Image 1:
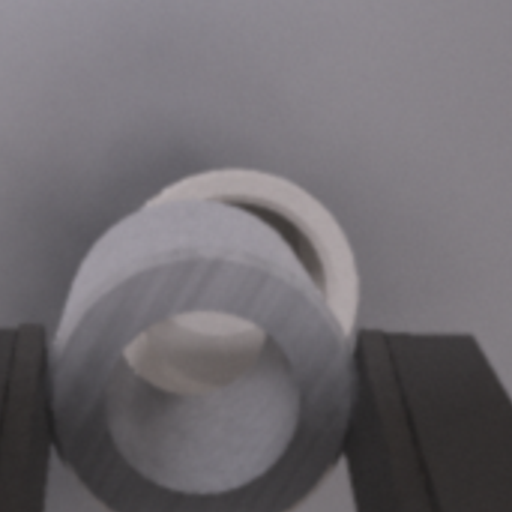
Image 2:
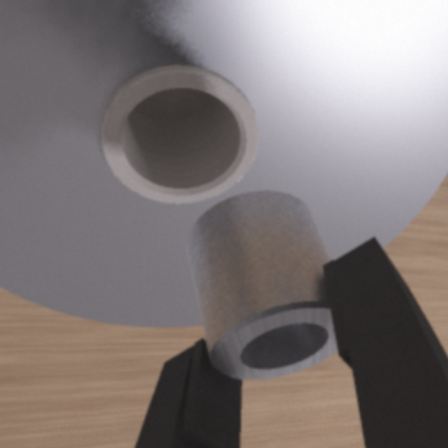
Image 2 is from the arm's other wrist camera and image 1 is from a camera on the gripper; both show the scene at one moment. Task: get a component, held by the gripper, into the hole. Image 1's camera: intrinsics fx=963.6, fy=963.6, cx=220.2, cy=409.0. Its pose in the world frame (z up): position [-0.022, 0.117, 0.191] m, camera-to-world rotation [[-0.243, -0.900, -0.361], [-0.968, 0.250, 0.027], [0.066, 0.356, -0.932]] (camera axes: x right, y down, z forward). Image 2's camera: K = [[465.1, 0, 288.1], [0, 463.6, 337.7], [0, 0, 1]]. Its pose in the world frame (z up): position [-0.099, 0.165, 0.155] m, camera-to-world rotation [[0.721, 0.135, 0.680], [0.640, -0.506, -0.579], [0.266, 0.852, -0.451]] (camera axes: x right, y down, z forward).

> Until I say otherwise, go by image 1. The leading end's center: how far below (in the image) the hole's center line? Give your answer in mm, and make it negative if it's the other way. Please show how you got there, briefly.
Leading end at (191, 323), hole at (233, 300)
Gap along the axis ≈ 27.6 mm
Pushed straight in, it lands at (183, 263)
Its miss has a component of 37.6 px up in the image
Scale that way ≈ 7.8 px/mm
Offset = 37.6 / 7.8 = 4.8 mm
Answer: -4.8
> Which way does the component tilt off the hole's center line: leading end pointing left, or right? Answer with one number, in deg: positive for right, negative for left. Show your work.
Leading end at (191, 323)
20 mm back along its center line: (201, 393)
If it were straight, that would be at (201, 393)
The difference has a component of 0.0 px right
At about 12.7 px/mm, that's 0.0 / 12.7 = 0.0 mm
Its tail end leans asin(0.0 / 20) = 0° that way
Answer: 0
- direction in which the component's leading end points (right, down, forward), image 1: [-0.07, -0.36, 0.93]
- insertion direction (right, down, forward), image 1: [-0.07, -0.36, 0.93]
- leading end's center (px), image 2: (252, 241)
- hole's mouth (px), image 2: (184, 147)
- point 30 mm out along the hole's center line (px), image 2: (212, 258)
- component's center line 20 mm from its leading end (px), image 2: (280, 333)
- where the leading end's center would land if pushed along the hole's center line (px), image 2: (222, 141)
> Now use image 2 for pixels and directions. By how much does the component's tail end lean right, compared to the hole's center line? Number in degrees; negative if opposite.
0
